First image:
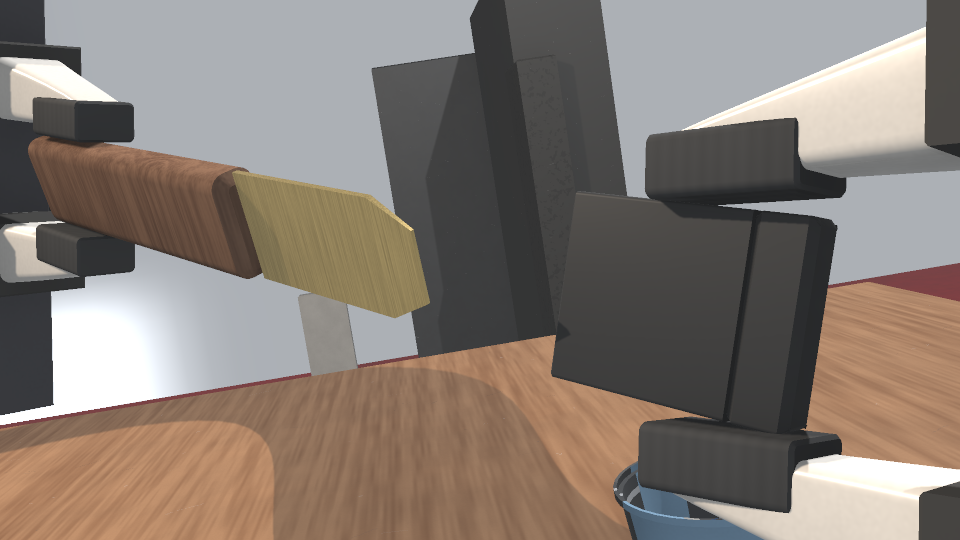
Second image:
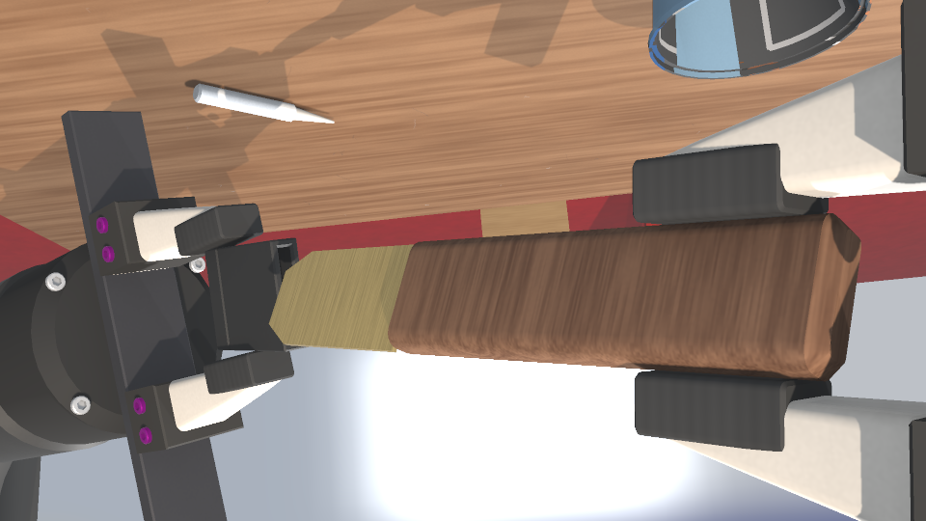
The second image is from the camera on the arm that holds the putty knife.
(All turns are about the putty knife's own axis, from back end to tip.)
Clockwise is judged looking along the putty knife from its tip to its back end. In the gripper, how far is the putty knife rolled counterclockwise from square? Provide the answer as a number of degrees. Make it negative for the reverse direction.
20
